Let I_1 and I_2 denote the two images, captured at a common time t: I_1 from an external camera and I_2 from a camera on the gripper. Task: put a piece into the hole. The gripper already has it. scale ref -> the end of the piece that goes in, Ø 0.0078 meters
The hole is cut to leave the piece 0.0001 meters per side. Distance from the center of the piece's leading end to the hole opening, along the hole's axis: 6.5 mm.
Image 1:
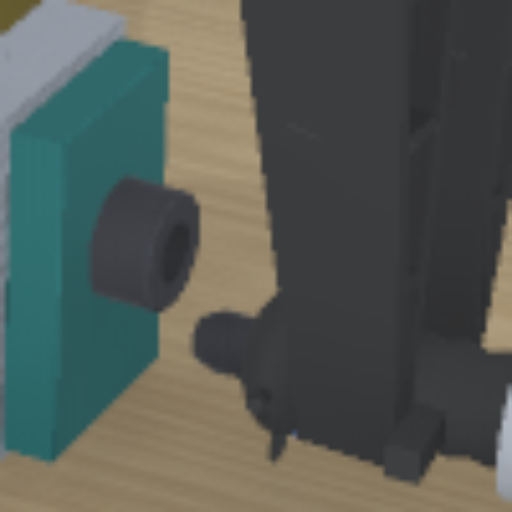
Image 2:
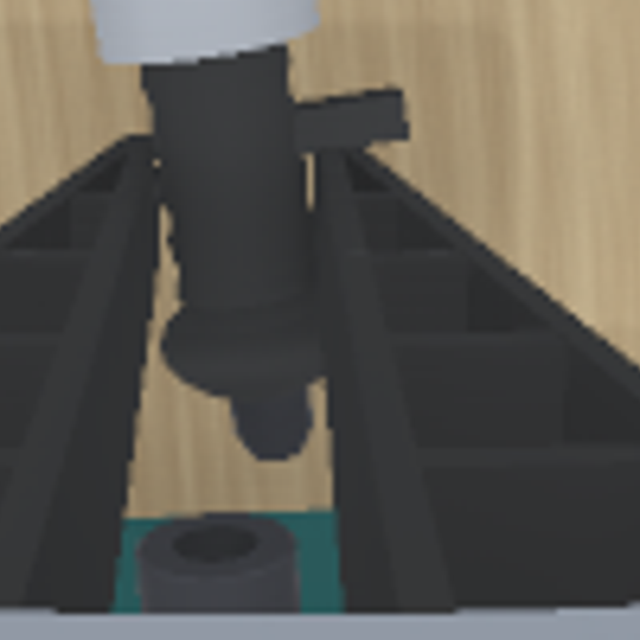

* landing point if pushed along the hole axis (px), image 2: (282, 511)
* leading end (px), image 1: (198, 335)
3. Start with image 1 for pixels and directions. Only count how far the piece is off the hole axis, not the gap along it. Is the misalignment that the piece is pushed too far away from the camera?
No
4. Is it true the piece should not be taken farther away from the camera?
No
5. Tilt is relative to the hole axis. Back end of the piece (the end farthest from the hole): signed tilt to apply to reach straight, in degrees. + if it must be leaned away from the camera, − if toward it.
-5°
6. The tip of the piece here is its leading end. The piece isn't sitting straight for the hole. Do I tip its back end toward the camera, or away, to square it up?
Toward
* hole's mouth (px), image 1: (175, 252)
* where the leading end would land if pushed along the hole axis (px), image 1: (151, 322)
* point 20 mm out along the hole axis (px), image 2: (201, 348)
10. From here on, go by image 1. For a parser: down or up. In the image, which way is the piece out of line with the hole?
down
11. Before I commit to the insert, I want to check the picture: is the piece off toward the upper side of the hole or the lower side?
It's off toward the lower side in the picture.
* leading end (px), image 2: (278, 451)
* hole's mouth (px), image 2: (215, 543)
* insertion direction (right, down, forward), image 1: [-0.87, -0.20, 0.45]
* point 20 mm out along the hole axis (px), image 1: (323, 293)
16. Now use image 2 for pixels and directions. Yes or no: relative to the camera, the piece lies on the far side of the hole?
Yes
